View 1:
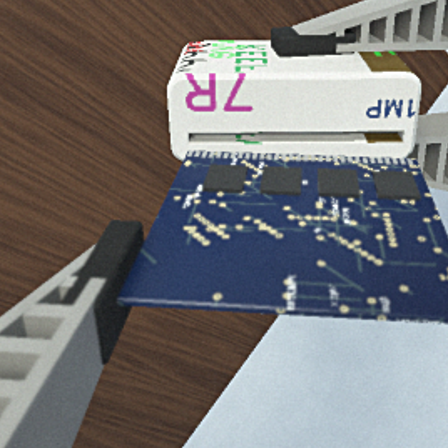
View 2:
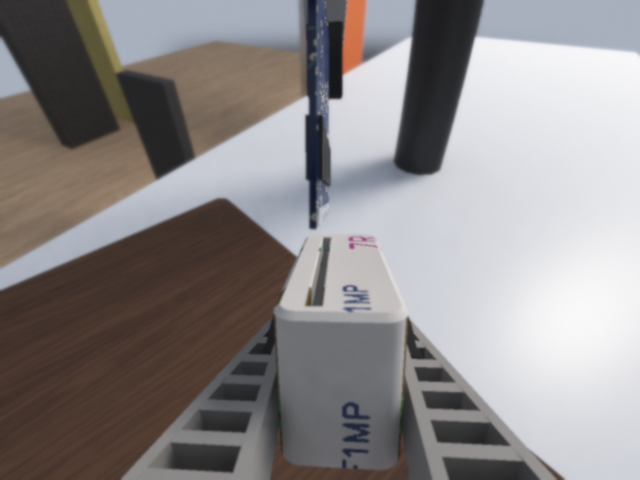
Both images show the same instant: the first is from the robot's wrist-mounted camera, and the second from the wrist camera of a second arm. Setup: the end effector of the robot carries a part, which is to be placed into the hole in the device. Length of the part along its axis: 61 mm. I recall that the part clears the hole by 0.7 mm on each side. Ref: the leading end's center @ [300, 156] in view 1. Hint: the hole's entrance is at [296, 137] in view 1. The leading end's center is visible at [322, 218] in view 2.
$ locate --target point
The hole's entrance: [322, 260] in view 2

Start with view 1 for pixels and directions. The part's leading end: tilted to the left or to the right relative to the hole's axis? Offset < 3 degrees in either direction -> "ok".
Right
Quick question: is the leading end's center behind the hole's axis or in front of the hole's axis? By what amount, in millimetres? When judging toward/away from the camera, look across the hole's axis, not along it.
0.1 mm in front
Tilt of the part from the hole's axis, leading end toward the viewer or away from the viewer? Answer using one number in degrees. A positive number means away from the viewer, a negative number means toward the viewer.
1
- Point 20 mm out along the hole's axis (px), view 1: [302, 168]
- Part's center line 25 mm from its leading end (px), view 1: [298, 203]
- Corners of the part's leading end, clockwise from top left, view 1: [192, 150], [412, 158], [411, 163], [192, 155]
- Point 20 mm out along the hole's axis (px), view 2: [321, 194]
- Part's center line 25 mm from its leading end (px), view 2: [322, 130]
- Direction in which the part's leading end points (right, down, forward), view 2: [0.00, 0.99, 0.16]
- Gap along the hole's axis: 13.1 mm
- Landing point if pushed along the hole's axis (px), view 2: [322, 260]
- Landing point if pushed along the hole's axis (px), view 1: [296, 137]
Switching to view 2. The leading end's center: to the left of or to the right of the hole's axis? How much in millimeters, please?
0.1 mm right
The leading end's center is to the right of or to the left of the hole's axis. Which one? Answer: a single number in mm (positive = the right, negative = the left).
0.1
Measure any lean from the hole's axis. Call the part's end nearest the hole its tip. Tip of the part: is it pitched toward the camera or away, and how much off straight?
Toward, 6°
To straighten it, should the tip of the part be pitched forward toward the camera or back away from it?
The tip should be pitched back away from the camera.
